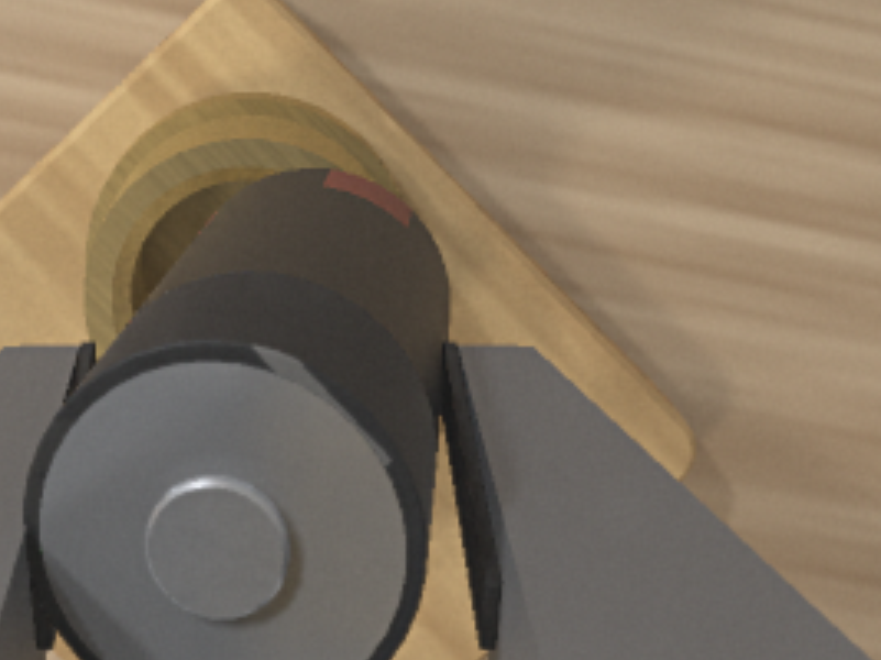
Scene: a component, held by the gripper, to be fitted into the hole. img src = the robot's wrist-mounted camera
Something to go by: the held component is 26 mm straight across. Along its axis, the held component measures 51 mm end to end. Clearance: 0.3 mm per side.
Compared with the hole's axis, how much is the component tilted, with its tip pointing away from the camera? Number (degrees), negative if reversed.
-1
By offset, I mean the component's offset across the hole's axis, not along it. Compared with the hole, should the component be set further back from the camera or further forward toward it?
Further back
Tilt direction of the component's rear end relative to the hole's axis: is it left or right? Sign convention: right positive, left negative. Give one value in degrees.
-9
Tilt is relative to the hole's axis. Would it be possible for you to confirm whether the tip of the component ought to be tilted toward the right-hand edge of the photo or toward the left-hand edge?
It ought to be tilted toward the left-hand edge.
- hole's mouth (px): [246, 299]
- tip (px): [317, 296]
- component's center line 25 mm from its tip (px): [279, 392]
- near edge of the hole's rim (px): [246, 184]
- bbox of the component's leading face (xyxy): [189, 167, 450, 423]
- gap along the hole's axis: 19.6 mm
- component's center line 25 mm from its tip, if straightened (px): [326, 388]
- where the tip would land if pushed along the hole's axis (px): [313, 245]
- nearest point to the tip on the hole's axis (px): [241, 358]
